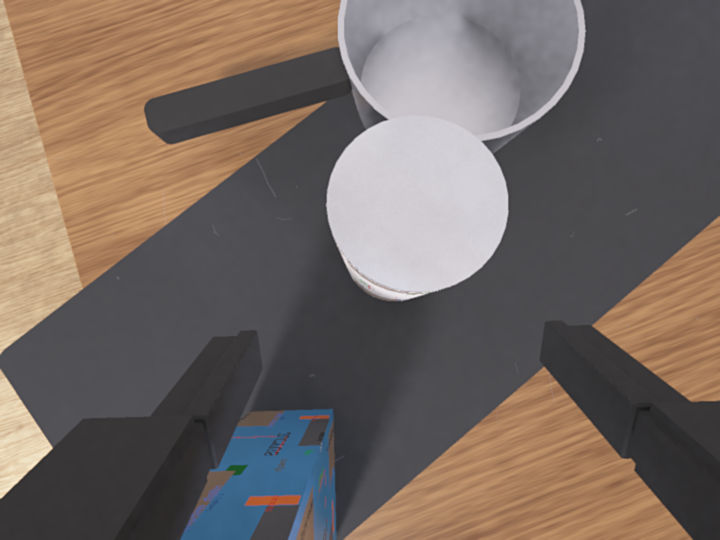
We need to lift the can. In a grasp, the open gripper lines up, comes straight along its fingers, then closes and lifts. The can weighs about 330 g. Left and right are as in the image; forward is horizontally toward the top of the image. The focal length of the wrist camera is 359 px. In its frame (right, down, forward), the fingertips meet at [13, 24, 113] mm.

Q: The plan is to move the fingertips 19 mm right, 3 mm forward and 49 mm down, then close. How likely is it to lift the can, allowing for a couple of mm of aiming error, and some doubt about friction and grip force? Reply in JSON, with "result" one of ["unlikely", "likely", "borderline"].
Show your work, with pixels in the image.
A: Open fingertips: [333, 331] and [530, 325]
Their height above the table: 85 mm
Way in: clear.
Between the pads: nothing. They close 11 mm to the side of it.
Answer: {"result": "unlikely"}

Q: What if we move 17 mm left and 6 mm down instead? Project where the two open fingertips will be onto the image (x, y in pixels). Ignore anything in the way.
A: [216, 348] and [482, 339]

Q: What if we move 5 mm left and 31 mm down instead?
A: [271, 341] and [491, 334]

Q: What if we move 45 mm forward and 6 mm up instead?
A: [259, 205] and [541, 194]

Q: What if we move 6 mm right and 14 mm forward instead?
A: [279, 305] and [556, 296]

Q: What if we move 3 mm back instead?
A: [260, 358] and [541, 350]

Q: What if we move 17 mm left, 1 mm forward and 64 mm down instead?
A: [264, 334] and [443, 329]

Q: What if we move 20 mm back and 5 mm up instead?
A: [253, 420] and [552, 412]
